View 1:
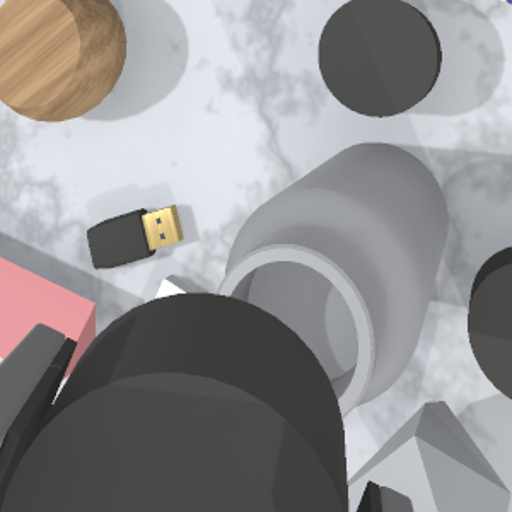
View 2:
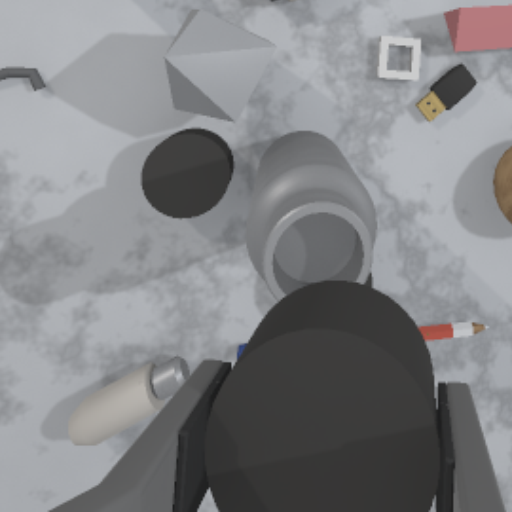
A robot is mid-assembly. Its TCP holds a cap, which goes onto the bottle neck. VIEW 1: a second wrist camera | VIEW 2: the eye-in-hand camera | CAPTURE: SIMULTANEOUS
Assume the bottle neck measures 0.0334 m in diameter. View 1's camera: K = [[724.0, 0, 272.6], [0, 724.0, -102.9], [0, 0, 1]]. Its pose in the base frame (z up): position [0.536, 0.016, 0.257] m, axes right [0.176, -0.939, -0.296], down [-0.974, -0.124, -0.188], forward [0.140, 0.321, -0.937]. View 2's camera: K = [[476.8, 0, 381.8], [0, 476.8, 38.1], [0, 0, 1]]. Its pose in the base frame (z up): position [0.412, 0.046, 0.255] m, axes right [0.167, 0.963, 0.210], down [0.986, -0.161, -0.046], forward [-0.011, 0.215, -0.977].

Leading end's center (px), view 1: [199, 442]
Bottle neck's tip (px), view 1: [288, 337]
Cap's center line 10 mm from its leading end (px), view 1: [186, 499]
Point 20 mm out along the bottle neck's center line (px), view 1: [256, 382]
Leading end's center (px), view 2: [338, 378]
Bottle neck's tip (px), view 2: [319, 258]
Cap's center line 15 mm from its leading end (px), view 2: [325, 434]
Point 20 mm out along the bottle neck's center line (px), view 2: [325, 289]
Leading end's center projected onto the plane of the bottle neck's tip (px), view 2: [318, 273]
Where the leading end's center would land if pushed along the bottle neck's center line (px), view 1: [296, 314]
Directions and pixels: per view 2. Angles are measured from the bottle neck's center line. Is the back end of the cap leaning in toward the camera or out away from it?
toward
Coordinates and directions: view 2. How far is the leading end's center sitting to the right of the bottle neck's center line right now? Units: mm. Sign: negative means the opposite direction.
-1
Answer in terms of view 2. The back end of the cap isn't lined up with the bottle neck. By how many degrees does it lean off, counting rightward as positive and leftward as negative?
-15°
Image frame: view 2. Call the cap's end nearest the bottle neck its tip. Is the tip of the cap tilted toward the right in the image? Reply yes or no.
yes
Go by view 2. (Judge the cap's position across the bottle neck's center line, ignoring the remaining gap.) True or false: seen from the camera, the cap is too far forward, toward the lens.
False
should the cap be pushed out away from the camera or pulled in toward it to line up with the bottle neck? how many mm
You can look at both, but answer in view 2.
pulled in toward the camera, 4 mm
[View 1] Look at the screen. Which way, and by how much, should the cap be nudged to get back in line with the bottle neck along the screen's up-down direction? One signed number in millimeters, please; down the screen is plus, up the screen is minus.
+4 mm
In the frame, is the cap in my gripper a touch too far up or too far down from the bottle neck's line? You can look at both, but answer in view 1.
up
